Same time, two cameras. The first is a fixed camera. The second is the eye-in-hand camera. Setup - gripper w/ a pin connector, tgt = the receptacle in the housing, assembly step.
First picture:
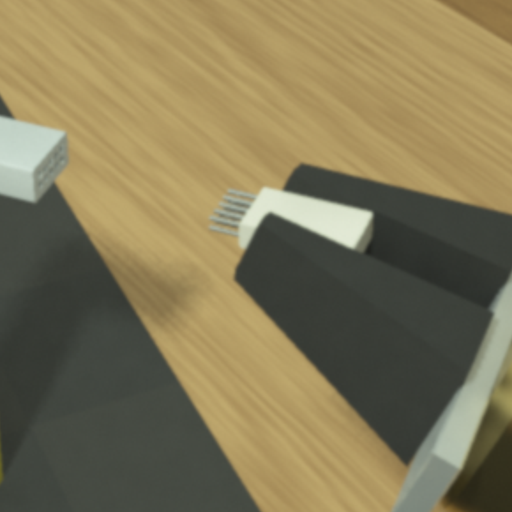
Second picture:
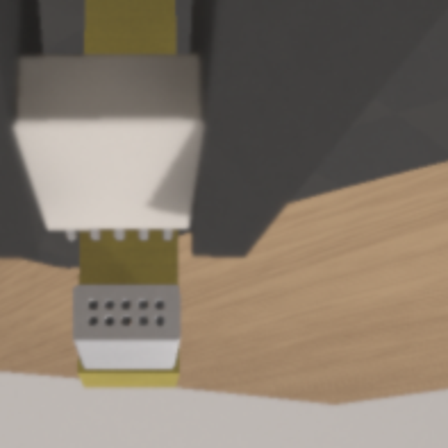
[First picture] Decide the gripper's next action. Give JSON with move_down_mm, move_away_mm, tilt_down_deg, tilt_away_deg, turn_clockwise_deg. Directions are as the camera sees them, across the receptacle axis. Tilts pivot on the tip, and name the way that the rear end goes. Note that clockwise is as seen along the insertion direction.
{"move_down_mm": -0.1, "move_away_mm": -0.2, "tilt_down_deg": 0, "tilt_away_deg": 0, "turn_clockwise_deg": 0}
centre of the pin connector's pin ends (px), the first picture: (219, 209)
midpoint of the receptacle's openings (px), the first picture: (51, 167)
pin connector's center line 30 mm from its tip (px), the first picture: (355, 242)
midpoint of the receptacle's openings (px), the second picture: (126, 312)
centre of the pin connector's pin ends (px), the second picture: (119, 224)
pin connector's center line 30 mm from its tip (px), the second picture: (109, 95)
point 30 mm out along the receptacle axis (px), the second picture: (122, 253)
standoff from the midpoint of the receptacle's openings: 39.6 mm
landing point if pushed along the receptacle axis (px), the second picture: (125, 311)
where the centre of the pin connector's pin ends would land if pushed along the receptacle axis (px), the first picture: (51, 167)

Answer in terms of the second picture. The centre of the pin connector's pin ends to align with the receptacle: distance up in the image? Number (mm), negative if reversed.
-0.2
